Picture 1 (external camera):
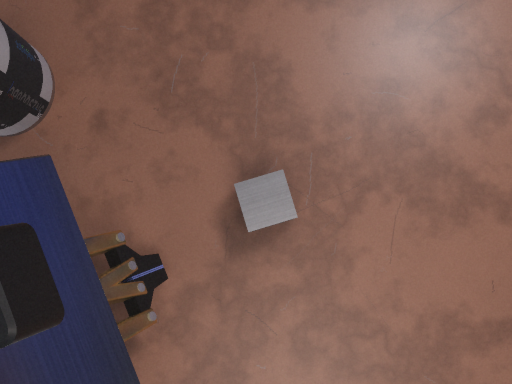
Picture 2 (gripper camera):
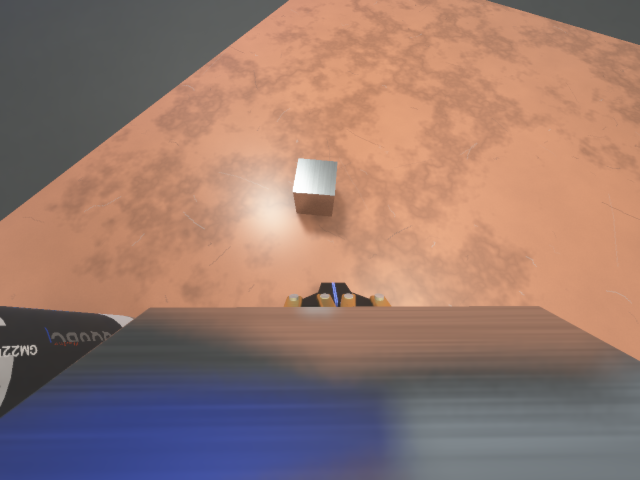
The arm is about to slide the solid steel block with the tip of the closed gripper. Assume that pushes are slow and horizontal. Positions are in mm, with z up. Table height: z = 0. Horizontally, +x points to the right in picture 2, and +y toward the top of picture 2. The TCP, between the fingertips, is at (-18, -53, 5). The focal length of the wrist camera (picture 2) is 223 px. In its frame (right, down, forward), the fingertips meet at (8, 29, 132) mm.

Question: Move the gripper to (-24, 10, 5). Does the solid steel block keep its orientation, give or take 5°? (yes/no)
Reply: no
